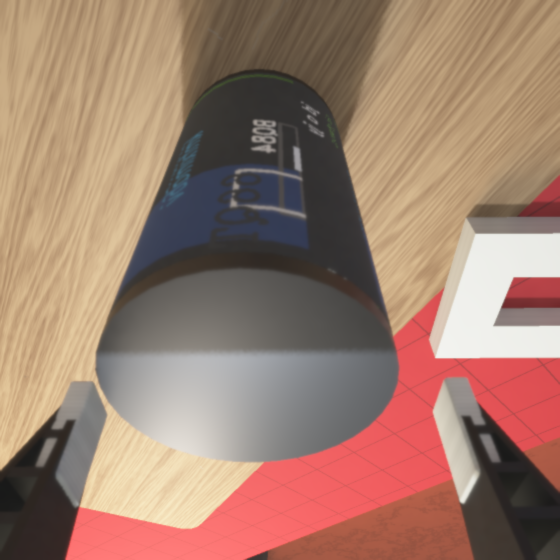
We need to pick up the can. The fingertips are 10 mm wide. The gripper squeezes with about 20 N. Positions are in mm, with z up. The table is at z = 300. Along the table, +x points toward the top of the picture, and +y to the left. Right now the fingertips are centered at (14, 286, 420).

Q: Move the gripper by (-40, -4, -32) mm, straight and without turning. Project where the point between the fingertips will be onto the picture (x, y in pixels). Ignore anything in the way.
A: (284, 387)

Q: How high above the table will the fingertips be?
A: 88 mm

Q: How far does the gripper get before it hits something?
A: All the way
